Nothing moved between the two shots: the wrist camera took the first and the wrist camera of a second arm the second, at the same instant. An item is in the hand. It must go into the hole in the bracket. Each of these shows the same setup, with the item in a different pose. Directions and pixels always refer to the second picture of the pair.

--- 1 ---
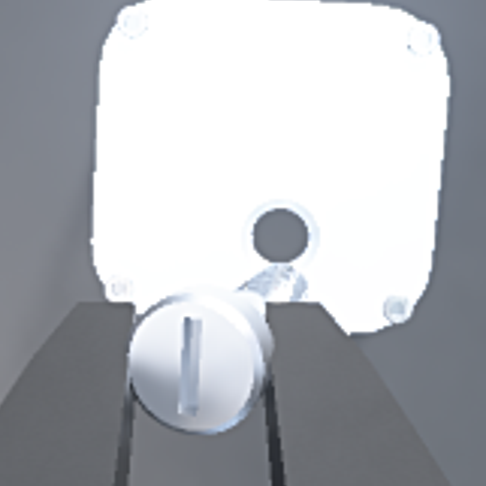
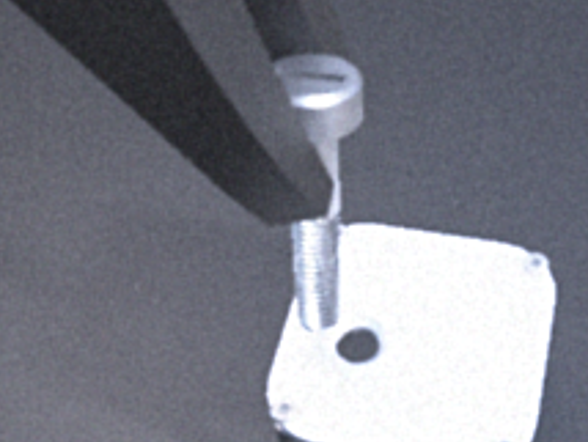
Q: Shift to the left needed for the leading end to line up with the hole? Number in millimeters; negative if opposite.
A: -8
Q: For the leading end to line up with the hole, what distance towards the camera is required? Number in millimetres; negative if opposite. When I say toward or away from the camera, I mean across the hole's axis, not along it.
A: 1
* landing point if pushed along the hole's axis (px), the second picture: [321, 337]

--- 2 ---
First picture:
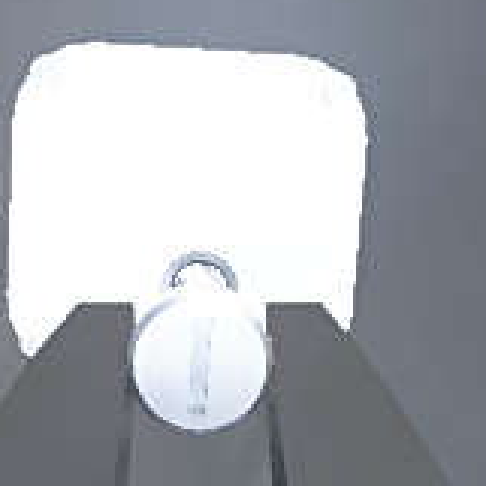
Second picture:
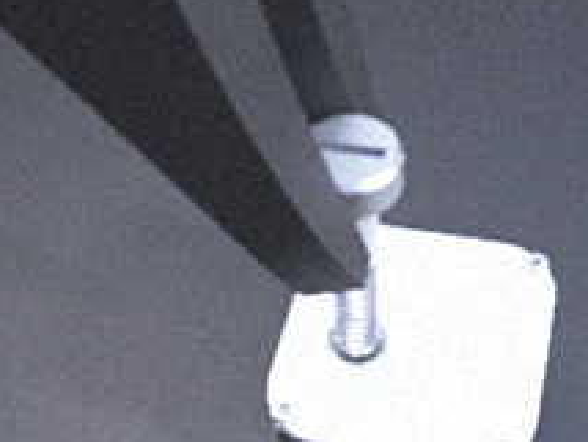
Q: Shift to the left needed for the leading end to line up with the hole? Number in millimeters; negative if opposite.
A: 0
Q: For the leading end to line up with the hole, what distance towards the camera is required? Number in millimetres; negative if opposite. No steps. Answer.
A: 0
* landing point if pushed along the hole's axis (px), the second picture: [357, 340]
